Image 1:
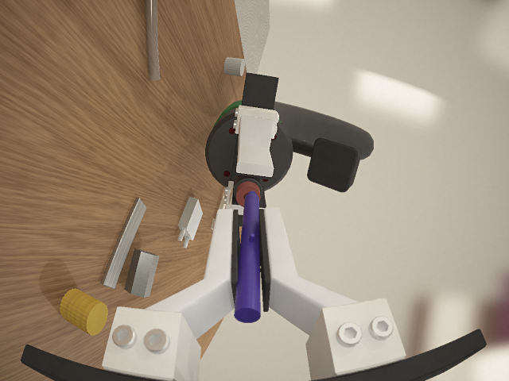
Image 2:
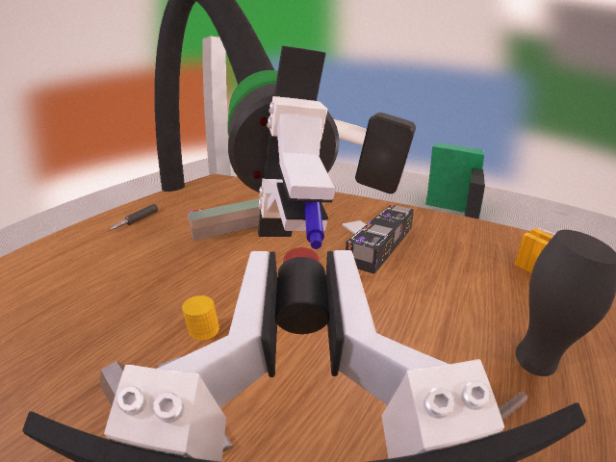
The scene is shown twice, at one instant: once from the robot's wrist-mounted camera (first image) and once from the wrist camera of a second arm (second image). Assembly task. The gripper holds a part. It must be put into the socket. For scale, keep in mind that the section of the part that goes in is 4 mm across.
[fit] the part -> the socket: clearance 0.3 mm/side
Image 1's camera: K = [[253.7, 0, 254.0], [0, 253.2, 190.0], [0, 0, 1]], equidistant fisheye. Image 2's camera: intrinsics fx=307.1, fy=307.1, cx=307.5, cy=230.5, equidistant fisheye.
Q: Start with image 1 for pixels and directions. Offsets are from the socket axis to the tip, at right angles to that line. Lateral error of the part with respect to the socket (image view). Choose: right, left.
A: Right
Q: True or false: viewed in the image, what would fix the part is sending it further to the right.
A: False
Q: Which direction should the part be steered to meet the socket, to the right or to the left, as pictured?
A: It should be steered to the left.
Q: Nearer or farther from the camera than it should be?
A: nearer
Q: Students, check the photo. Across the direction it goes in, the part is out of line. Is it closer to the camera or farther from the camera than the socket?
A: Closer
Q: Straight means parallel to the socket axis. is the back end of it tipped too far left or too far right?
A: left
